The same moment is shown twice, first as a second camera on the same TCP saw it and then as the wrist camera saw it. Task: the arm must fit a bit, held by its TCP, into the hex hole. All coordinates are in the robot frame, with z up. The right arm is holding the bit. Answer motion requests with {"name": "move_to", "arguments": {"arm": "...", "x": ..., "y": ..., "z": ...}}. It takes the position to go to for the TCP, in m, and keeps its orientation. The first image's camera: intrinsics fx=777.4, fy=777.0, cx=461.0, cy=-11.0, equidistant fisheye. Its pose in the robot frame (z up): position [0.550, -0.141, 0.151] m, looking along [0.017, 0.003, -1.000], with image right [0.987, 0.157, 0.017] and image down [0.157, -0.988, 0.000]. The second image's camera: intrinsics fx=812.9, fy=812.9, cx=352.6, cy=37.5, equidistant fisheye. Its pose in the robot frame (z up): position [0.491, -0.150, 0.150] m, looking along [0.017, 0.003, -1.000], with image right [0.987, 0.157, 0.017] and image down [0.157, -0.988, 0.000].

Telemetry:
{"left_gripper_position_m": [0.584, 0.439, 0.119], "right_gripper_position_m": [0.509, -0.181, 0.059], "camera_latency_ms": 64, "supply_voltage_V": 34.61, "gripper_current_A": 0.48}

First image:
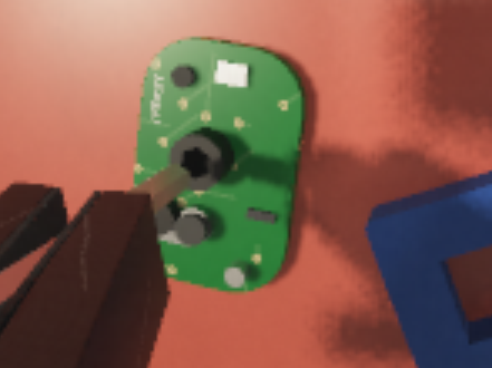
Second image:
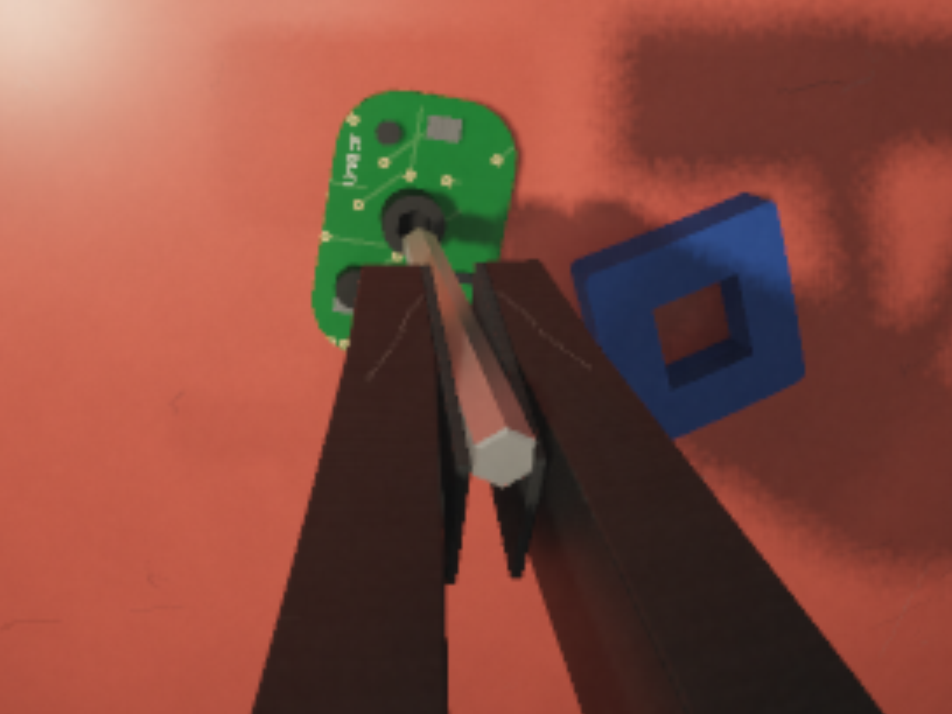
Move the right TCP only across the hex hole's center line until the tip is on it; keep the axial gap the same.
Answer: {"name": "move_to", "arguments": {"arm": "right", "x": 0.509, "y": -0.181, "z": 0.059}}
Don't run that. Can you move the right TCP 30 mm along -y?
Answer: {"name": "move_to", "arguments": {"arm": "right", "x": 0.509, "y": -0.211, "z": 0.059}}
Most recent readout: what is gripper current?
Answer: 0.48 A
